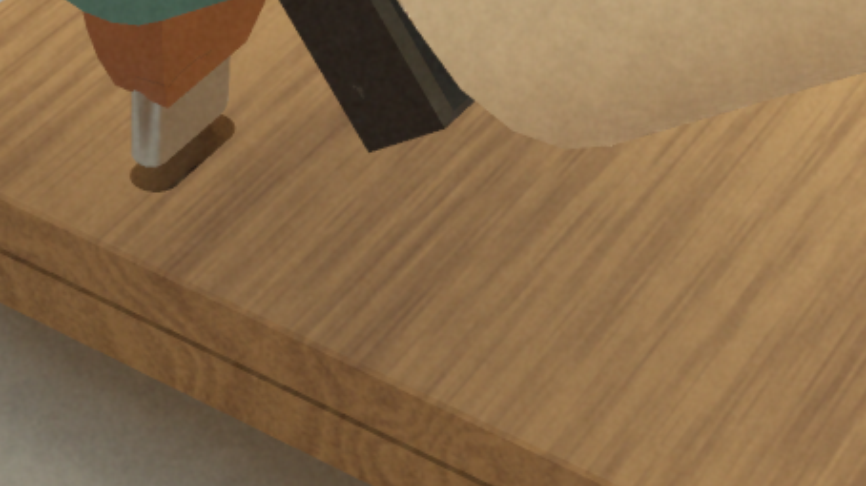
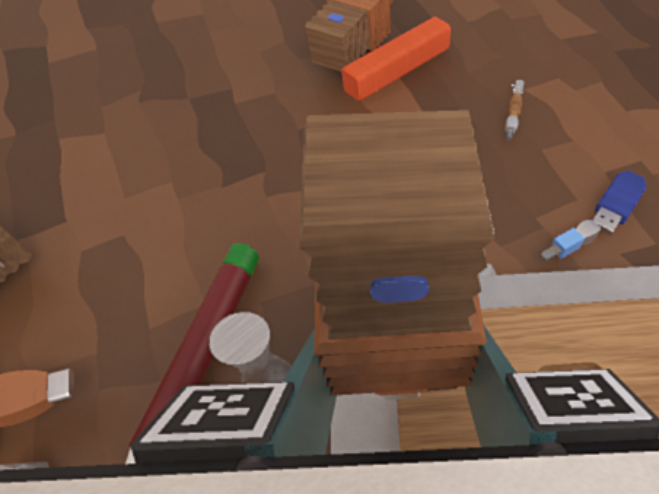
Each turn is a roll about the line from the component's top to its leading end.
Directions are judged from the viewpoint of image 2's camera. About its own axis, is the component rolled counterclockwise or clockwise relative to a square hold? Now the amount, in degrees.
counterclockwise, 2 deg
